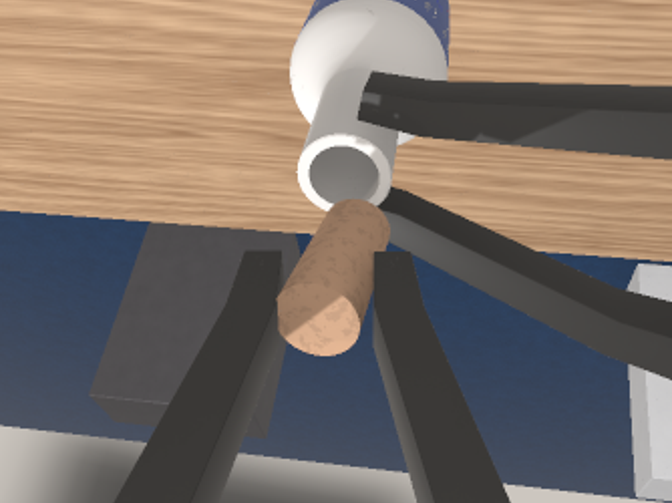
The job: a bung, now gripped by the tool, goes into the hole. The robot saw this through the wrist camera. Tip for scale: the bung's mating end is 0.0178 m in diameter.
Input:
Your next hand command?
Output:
Swing the bung's rear end 7 deg to the right and 3 deg away from the viewer, pivoting on its tip. Shift the bung 6.0 mm to the left and 8.2 mm toward the viewer. Then push it straight in.
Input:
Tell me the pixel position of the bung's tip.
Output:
[357, 228]
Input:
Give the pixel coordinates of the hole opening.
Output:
[344, 177]
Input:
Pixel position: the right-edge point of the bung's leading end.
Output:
[389, 237]
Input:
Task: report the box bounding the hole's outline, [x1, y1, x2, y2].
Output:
[308, 145, 379, 206]
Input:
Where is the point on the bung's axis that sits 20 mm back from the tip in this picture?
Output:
[337, 272]
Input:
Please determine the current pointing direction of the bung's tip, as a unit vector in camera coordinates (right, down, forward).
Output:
[0.21, -0.53, 0.82]
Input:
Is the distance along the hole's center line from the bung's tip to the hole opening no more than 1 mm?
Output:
No
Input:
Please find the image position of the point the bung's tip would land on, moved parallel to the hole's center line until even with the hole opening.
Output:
[361, 208]
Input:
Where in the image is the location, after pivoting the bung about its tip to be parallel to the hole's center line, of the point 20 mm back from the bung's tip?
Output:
[347, 278]
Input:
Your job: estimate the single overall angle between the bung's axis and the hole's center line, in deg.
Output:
8
